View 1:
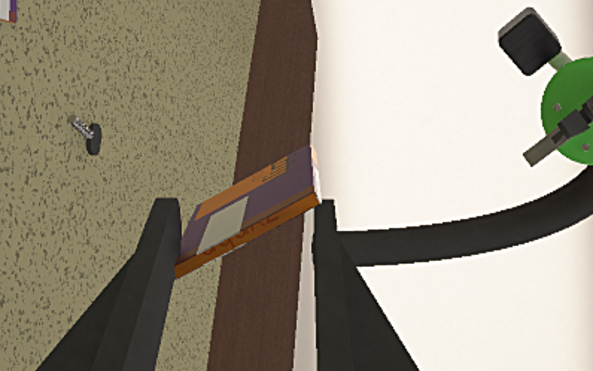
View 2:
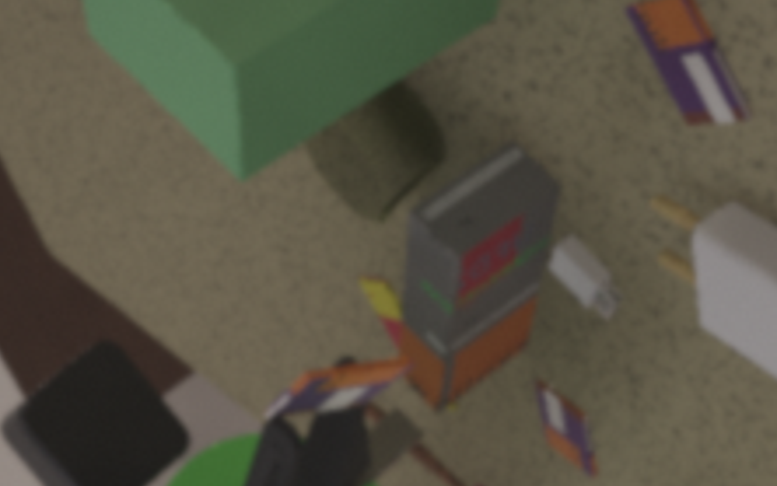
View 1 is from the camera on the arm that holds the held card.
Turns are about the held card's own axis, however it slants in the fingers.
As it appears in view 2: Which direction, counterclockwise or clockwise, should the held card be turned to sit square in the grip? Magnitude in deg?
counterclockwise, 29.5 degrees
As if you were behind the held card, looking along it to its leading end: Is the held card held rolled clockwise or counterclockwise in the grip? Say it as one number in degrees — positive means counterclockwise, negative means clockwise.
29.5
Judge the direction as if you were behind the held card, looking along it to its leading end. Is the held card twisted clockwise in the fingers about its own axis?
no
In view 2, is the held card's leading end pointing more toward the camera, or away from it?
toward
